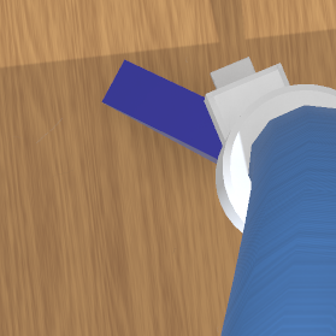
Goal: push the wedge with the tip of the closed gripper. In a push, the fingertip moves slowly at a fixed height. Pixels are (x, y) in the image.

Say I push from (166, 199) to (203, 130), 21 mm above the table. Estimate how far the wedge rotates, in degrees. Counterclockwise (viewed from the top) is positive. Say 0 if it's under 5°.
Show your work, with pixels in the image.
In the image, it goes mostly up.
The center of mass is at (187, 119).
The push's line passes right of the center of mass.
Pushing up, right of the center of mass, turns it counterclockwise.
Answer: 21
